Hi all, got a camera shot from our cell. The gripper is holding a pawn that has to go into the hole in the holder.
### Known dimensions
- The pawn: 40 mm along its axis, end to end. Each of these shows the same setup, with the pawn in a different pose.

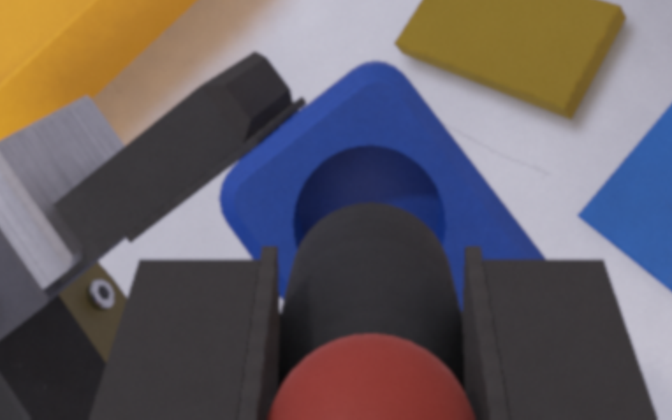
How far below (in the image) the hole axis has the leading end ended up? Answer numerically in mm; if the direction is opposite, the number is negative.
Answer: 2

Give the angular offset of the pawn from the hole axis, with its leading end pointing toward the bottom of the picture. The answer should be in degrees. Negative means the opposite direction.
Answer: -4

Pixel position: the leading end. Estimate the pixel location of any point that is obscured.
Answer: [370, 283]

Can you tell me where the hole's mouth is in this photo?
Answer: [369, 223]

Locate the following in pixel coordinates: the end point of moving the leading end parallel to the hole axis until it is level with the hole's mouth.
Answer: [369, 238]

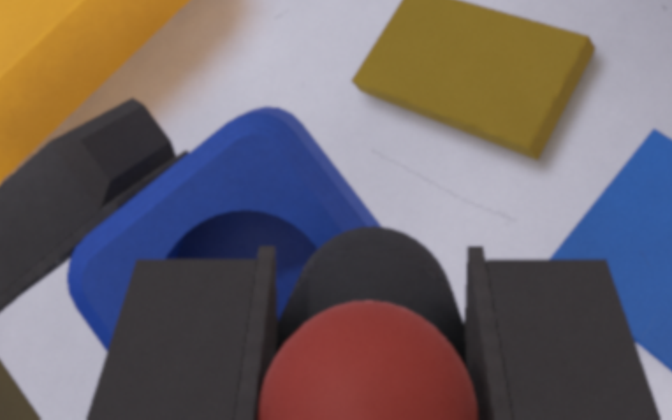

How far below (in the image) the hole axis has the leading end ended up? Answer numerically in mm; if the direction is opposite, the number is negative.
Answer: 0

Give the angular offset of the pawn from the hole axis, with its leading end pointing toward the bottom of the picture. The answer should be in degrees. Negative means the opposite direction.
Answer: 2

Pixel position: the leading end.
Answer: [373, 311]

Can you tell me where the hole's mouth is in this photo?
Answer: [243, 305]

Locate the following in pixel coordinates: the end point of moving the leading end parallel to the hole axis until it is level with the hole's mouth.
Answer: [373, 305]

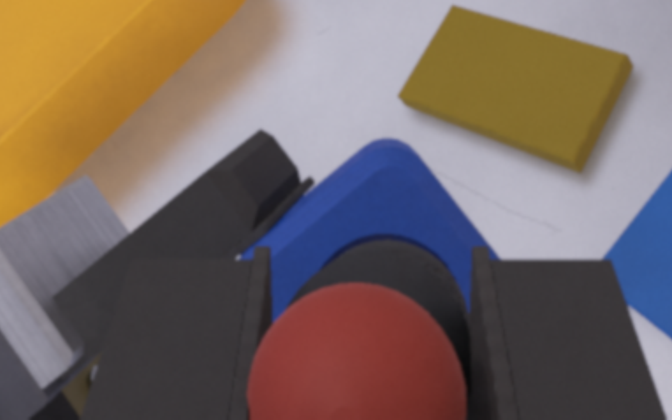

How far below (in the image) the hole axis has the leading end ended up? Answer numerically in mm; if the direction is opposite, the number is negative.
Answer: -3

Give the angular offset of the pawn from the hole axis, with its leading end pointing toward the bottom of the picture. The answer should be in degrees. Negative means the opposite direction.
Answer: 6

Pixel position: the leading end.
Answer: [387, 326]

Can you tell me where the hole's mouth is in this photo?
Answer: [385, 317]

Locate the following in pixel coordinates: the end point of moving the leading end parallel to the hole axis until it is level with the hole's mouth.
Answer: [383, 287]
